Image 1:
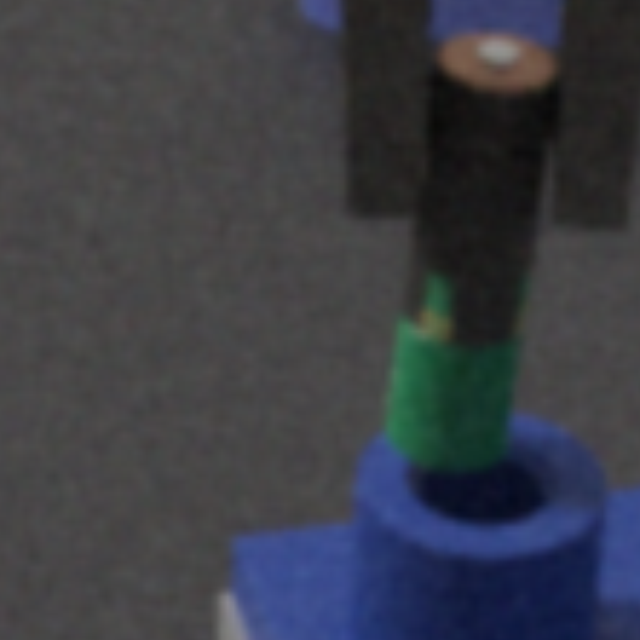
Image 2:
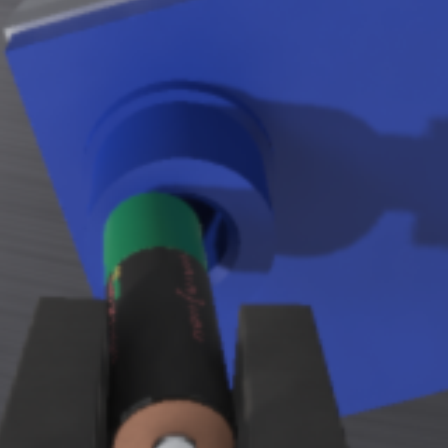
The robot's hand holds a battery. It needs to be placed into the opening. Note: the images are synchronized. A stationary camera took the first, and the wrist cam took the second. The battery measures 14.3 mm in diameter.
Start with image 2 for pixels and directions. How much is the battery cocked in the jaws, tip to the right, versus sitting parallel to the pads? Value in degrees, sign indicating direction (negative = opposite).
-4.0

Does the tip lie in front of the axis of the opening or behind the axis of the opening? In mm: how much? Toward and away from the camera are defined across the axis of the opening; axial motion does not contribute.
in front, 4 mm

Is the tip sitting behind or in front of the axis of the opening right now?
in front

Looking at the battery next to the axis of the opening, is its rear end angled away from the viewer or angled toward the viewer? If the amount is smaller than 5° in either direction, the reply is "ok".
ok

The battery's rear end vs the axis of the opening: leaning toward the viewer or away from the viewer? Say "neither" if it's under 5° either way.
neither

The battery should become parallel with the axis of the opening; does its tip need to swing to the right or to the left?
right

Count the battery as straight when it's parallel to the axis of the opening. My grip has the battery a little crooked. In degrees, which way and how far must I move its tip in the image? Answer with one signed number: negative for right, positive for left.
-3.3°
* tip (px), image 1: (446, 439)
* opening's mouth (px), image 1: (482, 480)
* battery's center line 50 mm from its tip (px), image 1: (497, 61)
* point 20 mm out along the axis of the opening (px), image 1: (492, 337)
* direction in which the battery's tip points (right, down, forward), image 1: [-0.12, 0.86, 0.50]
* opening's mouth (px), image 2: (180, 245)
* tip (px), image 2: (152, 234)
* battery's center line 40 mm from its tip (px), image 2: (168, 394)
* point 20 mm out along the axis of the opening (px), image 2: (182, 319)
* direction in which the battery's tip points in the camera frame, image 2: [0.02, -0.35, 0.94]
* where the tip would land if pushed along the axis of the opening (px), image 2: (152, 224)
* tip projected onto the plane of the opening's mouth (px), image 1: (445, 461)
